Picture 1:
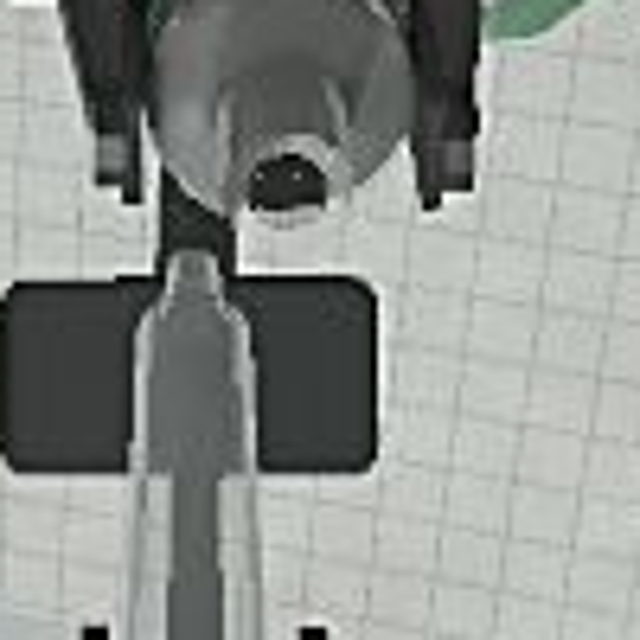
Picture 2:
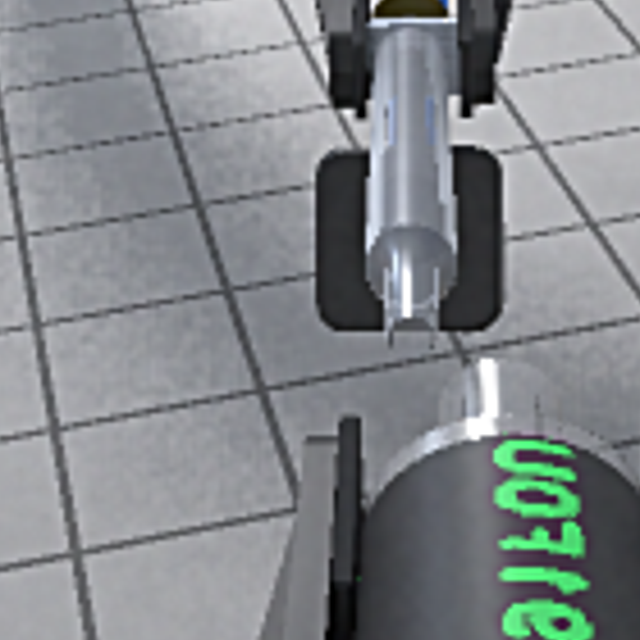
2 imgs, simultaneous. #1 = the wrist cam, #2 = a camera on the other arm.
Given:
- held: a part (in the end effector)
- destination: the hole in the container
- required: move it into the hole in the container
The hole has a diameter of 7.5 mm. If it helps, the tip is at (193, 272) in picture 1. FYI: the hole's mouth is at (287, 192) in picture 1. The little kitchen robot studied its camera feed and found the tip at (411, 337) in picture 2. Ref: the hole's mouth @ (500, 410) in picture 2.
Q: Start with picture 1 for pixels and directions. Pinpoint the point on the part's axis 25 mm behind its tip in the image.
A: (193, 378)

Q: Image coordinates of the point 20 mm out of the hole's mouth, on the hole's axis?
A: (296, 300)

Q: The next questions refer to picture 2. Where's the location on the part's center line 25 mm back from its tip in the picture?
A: (411, 238)

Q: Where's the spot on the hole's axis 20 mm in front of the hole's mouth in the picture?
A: (494, 300)

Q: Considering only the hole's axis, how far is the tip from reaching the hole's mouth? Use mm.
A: 2.7 mm

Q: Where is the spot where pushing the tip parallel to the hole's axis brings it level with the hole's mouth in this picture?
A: (411, 353)

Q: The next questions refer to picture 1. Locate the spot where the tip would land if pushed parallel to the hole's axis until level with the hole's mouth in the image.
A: (192, 258)

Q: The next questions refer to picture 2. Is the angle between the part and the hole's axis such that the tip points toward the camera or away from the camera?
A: toward

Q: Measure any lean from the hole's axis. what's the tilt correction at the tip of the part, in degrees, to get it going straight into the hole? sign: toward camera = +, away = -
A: -8°

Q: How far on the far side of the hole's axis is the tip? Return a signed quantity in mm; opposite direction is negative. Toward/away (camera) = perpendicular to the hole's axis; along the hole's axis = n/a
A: -6.8

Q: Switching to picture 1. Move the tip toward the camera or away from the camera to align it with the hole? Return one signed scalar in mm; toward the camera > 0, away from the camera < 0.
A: 6.0

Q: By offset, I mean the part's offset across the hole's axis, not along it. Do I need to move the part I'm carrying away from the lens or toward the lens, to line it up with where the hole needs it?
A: I need to move it toward the lens.
